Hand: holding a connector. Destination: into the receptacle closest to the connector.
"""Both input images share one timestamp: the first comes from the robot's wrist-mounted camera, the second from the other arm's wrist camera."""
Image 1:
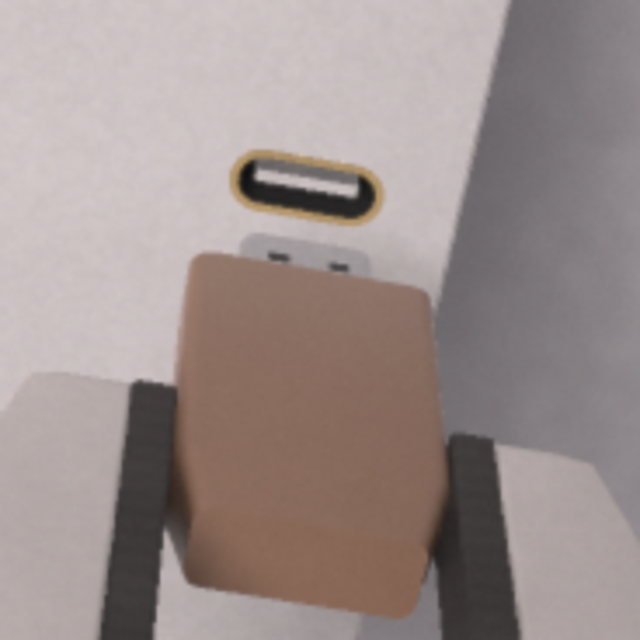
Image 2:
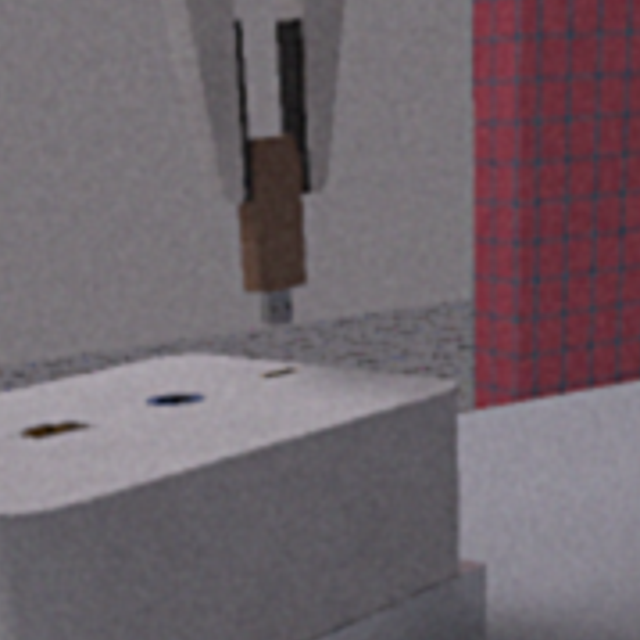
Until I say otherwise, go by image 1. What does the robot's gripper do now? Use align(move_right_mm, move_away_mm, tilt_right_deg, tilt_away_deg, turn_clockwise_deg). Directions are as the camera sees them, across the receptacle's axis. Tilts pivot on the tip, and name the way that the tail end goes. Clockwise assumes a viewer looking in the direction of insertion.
align(0.1, -0.4, 0, 0, 0)
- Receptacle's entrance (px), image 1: [306, 188]
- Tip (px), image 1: [305, 257]
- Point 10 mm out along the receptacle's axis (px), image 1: [306, 253]
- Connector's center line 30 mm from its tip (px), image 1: [305, 508]
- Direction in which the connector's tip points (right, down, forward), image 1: [0.00, -0.49, 0.87]
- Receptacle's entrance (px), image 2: [279, 373]
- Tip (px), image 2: [277, 324]
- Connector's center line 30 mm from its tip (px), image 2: [268, 166]
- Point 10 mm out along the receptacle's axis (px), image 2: [276, 323]
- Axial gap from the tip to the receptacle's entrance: 9.9 mm
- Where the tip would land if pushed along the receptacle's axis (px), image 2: [280, 373]
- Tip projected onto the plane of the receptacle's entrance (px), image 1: [305, 193]
